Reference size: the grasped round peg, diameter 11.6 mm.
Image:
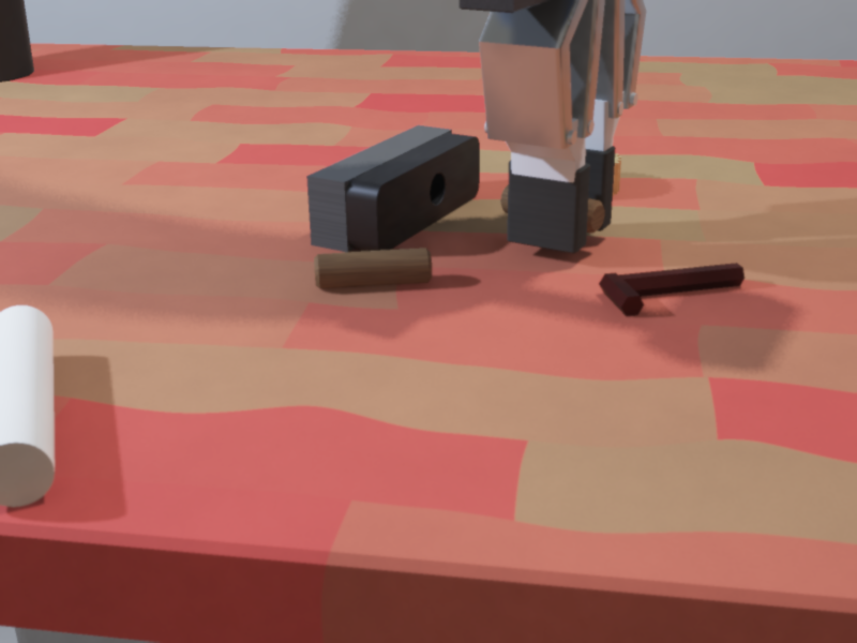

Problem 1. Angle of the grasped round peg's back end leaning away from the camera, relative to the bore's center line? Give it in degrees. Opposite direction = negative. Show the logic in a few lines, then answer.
If it were straight, the grasped round peg would be seen about 66° from end-on
It's seen about 57° from end-on
Its back end leans 66 - 57 = 9° towards the camera, so its tip points away from the camera
Answer: -9
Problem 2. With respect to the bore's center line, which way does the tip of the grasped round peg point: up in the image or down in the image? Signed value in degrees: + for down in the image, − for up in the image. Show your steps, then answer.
Tip at (507, 197)
30 mm back along its center line: (577, 213)
If it were straight, that would be at (583, 209)
The difference has a component of 4.8 px down in the image
At about 2.84 px/mm, that's 4.8 / 2.84 = 1.7 mm
Its back end leans asin(1.7 / 30) = 3° that way, so its tip points up in the image
Answer: -3
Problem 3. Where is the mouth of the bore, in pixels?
(437, 188)
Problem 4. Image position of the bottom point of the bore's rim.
(435, 204)
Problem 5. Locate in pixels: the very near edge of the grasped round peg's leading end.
(500, 196)
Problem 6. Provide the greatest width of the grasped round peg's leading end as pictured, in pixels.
24
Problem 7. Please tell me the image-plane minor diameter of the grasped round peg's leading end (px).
13
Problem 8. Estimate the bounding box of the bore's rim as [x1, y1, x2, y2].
[430, 173, 445, 204]
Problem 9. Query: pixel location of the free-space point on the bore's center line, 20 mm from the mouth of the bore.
(484, 196)
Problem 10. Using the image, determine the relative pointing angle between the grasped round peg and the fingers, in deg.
90
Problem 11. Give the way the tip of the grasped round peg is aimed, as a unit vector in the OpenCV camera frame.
[-0.78, -0.25, 0.57]
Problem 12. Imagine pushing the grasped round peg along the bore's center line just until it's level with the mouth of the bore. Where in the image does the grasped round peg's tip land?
(437, 186)
